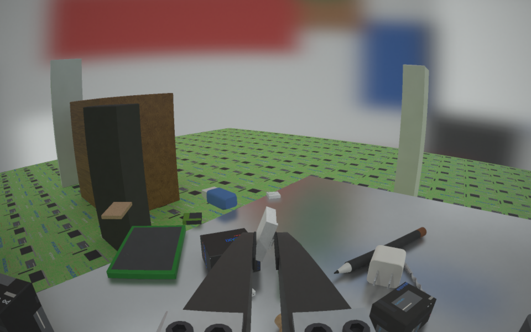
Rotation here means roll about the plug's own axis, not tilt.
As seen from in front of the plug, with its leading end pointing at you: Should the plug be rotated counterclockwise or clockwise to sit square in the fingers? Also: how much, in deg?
clockwise, 19.9°

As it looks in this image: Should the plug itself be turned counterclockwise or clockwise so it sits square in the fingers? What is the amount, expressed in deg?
counterclockwise, 19.9°

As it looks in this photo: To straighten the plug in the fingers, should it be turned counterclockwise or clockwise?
counterclockwise

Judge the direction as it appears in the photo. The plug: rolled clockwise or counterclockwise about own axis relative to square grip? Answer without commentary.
clockwise
